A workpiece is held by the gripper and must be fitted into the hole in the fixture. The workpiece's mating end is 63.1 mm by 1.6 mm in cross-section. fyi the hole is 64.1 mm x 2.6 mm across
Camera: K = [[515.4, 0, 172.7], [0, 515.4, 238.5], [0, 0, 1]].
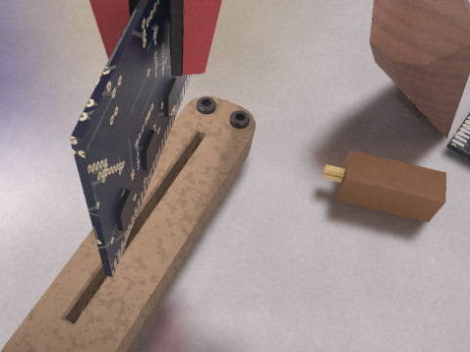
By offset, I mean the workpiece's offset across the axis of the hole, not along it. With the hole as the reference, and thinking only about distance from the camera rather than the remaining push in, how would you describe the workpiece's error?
Further from the camera than the target
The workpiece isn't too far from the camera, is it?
Yes, it is.
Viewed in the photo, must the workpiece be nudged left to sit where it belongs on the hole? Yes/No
Yes
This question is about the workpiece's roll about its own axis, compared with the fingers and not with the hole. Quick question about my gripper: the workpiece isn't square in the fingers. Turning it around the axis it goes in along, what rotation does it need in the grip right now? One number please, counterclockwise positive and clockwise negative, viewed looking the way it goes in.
19.3°
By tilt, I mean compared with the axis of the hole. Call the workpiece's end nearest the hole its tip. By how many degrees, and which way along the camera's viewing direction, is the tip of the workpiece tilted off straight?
3.0° away from the camera
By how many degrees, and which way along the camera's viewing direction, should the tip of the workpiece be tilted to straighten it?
3.0° toward the camera
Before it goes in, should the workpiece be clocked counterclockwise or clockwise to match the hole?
clockwise
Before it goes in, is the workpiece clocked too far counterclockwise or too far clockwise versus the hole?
counterclockwise
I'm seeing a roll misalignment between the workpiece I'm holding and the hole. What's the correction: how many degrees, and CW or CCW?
12.0° CW
